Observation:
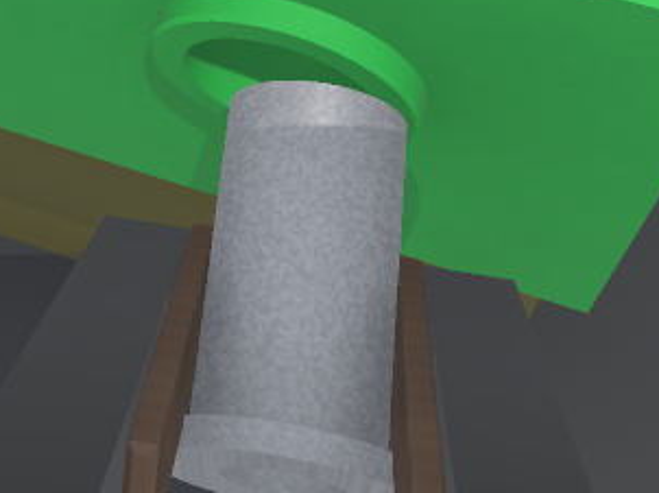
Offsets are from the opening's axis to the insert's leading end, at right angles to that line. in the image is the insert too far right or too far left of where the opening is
too far right
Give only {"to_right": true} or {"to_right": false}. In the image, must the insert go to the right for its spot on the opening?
{"to_right": false}
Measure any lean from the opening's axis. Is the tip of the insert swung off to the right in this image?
No.
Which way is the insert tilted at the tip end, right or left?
Left
